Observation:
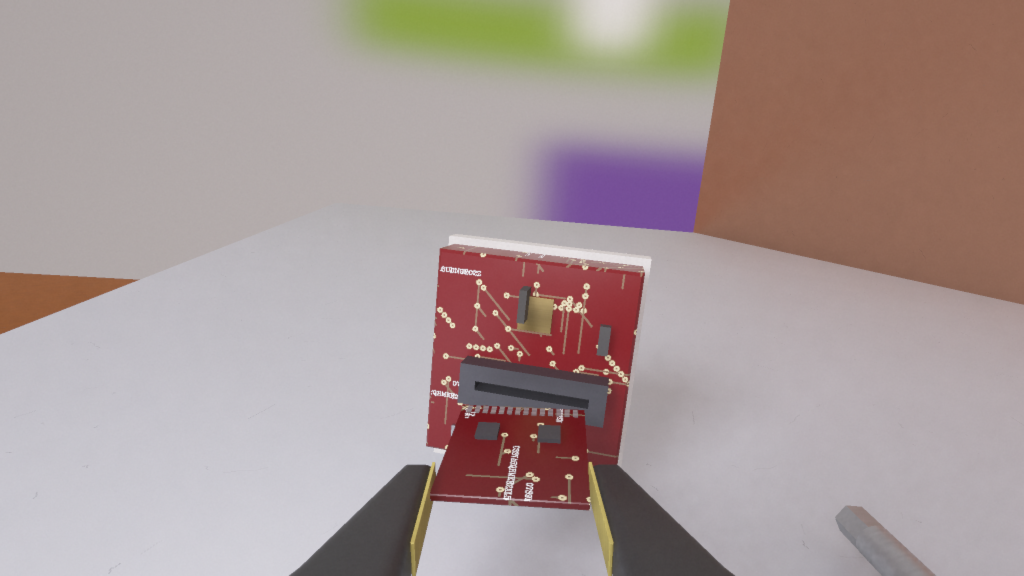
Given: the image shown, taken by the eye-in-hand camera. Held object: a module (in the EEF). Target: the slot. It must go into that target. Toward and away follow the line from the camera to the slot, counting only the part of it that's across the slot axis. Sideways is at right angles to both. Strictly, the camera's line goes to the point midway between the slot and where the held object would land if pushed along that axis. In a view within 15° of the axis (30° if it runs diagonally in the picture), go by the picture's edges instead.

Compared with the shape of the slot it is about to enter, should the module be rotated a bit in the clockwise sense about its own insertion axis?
Yes
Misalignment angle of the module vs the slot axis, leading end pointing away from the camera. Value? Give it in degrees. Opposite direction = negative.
-3.2
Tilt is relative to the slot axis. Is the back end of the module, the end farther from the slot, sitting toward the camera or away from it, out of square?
Away from it
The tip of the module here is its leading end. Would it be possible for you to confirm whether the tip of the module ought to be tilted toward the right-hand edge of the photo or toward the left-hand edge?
It ought to be tilted toward the right-hand edge.
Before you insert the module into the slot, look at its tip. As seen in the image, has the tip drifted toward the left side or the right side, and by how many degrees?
The left side, 7.4 degrees
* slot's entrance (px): (530, 394)
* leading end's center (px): (523, 409)
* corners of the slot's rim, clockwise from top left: (475, 381), (589, 399), (587, 409), (474, 390)
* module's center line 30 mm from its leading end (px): (511, 483)
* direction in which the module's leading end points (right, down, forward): [0.10, -0.27, 0.96]
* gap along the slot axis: 11.4 mm
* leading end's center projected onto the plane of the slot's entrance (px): (530, 393)
